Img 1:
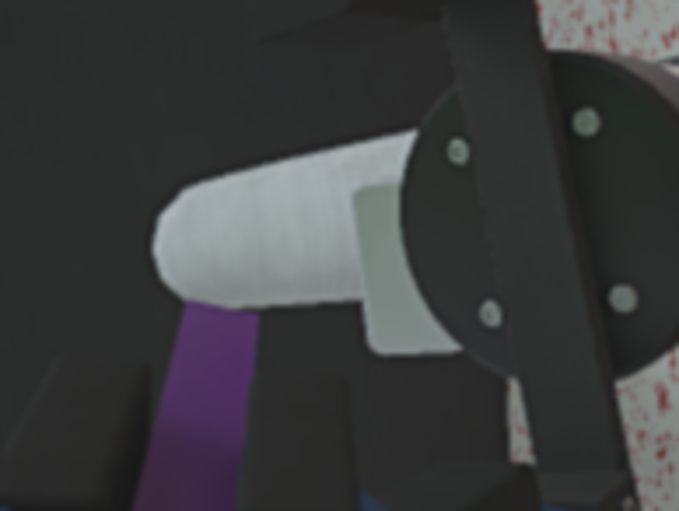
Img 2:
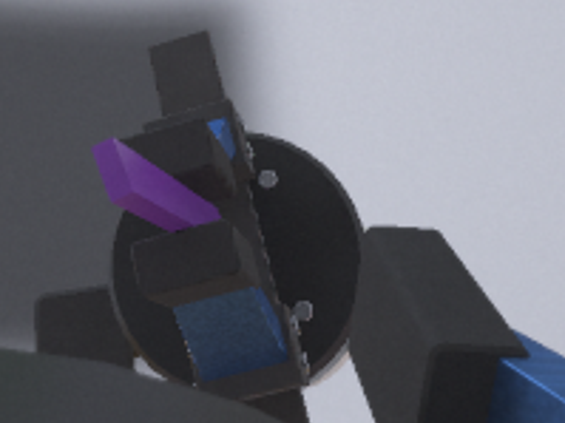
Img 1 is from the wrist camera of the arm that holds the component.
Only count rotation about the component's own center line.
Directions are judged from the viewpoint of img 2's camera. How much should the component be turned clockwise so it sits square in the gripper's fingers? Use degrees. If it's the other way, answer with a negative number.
10

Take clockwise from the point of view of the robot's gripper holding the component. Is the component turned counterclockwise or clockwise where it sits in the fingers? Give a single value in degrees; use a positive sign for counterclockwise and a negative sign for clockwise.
-10

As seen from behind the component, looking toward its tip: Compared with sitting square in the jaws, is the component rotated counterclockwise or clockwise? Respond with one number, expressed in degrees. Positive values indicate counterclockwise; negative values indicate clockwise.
-10
